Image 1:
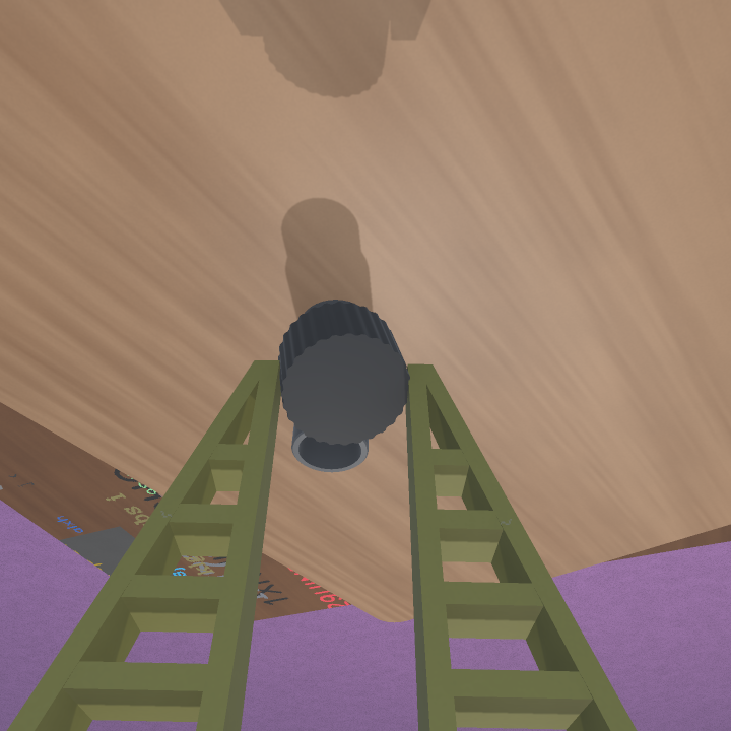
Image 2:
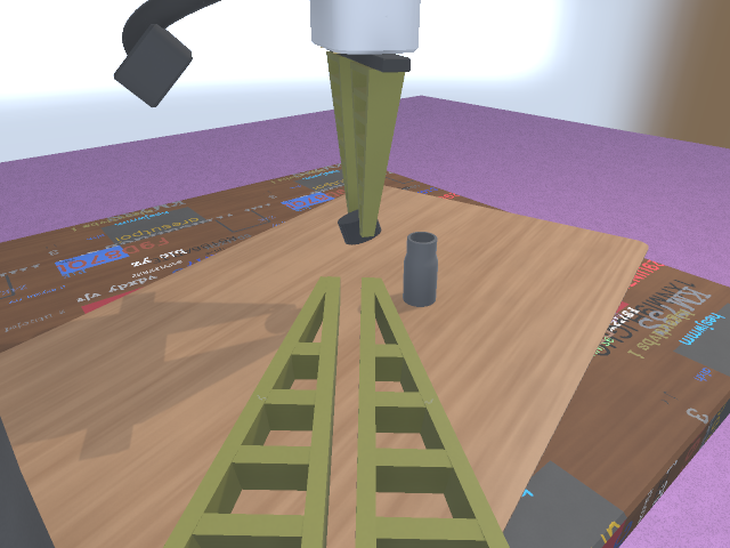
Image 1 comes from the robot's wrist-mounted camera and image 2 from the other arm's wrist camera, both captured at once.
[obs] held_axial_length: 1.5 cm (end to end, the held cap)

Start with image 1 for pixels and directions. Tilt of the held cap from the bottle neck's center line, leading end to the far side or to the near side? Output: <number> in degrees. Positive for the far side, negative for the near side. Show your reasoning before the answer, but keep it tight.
If it were straight, the held cap would be seen about 45° from end-on
It's seen about 29° from end-on
Its rear end leans 45 - 29 = 16° to the near side, so its leading end points to the far side
Answer: 16
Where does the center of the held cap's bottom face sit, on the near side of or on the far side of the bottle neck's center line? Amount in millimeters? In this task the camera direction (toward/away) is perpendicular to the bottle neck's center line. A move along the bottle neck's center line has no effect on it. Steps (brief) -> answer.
Image 1: leading end at (337, 356), bottle neck at (330, 450)
Image 2: leading end at (363, 236), bottle neck at (422, 237)
Let g be the gap along the axis, d the offset away from image 1's camera, and s the offset to the right in image 1
s ≈ 0.6 mm
In image 1 it looks -20.4 mm out along the axis: 0.8 g + 0.6 d = -20.4
In image 2 it looks -38.8 mm across the axis (right is positive): 0.94 d - 0.34 s = -38.8
Solving: g = 5.3 mm, d = -41.1 mm
Answer: near side, 41.1 mm
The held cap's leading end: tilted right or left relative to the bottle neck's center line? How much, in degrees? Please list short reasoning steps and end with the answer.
Leading end at (337, 356)
10 mm back along its center line: (343, 379)
If it were straight, that would be at (335, 390)
The difference has a component of 7.1 px right
At about 4.89 px/mm, that's 7.1 / 4.89 = 1.5 mm
Its rear end leans asin(1.5 / 10) = 9° that way, so its leading end points left
Answer: left, 9 deg
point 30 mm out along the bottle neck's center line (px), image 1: (324, 554)
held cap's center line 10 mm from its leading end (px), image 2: (358, 222)
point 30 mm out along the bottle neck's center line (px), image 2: (424, 195)
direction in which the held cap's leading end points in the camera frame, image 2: [0.32, 0.87, 0.38]
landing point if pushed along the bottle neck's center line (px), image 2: (363, 243)
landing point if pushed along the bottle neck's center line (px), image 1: (338, 339)
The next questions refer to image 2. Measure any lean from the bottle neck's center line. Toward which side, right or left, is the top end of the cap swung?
left
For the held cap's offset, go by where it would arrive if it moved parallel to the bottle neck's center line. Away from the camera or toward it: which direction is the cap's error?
Toward the camera.
